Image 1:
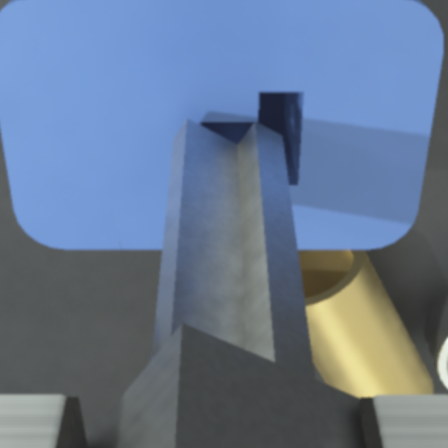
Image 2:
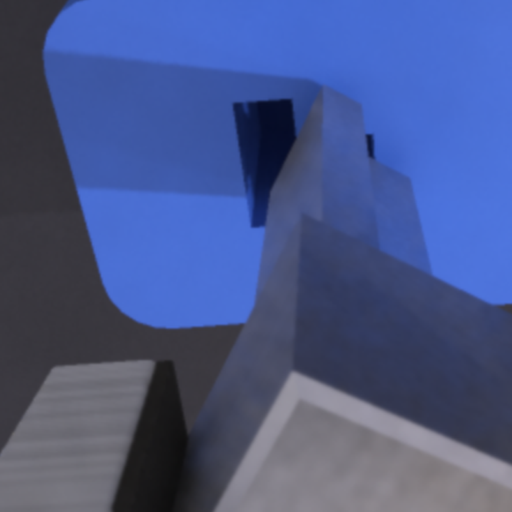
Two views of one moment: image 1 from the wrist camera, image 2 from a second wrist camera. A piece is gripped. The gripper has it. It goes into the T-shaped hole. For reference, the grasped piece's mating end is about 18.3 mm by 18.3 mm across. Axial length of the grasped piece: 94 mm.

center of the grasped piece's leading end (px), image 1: (219, 148)
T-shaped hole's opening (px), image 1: (250, 140)
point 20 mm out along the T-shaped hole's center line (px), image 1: (254, 185)
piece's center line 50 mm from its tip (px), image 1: (219, 329)
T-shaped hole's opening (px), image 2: (308, 163)
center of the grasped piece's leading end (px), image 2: (349, 166)
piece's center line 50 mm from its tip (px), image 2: (359, 312)
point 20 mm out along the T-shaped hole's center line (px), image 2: (308, 225)
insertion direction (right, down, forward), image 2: [-0.03, -0.64, 0.76]
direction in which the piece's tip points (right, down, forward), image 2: [-0.02, -0.55, 0.84]
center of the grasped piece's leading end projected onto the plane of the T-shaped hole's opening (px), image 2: (349, 157)
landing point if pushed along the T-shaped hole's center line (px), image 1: (219, 142)

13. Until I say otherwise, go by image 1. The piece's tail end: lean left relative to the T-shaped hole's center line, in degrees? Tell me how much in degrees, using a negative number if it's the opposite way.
0

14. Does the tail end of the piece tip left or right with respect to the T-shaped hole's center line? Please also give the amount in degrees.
0°

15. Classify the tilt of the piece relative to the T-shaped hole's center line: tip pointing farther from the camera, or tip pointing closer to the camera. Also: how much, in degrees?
closer, 7°

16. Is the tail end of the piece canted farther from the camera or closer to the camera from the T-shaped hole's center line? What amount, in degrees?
farther, 7°

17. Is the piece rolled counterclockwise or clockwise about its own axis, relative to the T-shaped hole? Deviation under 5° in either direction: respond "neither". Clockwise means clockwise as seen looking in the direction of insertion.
clockwise

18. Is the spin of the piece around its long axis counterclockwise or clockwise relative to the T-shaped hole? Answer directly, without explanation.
clockwise

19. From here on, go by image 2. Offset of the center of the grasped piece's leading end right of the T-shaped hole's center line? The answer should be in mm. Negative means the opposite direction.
+6.4

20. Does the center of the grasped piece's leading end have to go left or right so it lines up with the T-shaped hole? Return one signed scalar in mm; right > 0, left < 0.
-6.4
